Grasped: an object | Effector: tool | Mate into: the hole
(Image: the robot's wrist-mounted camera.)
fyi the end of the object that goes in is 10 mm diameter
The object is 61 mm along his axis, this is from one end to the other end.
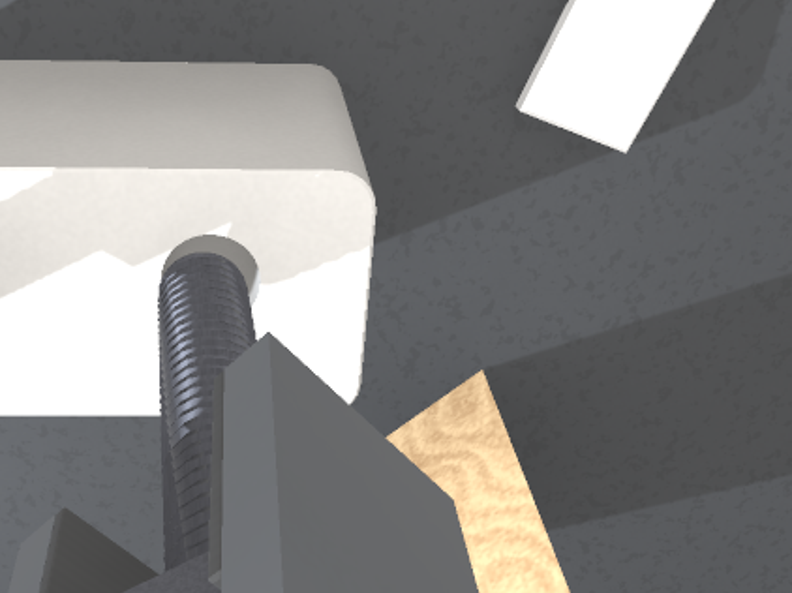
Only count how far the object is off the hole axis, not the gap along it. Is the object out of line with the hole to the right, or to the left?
left
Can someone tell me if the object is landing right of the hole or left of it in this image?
It's landing left of it.
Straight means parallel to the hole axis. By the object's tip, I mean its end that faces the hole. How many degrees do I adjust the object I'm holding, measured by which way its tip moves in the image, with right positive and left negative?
4°
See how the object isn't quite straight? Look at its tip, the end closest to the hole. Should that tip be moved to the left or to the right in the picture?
Right
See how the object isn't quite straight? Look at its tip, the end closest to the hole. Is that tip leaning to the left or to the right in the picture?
Left
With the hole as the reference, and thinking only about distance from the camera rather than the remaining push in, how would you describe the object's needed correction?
Further from the camera
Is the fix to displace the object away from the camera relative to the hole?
Yes
